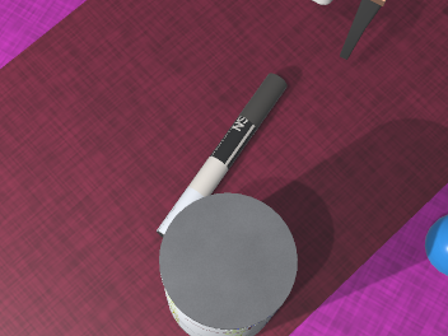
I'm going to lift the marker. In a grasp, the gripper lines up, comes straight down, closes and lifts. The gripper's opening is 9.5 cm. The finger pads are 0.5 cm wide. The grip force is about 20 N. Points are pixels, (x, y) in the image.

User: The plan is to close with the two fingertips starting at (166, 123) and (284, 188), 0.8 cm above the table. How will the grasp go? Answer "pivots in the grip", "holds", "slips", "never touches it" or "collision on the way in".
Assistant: holds
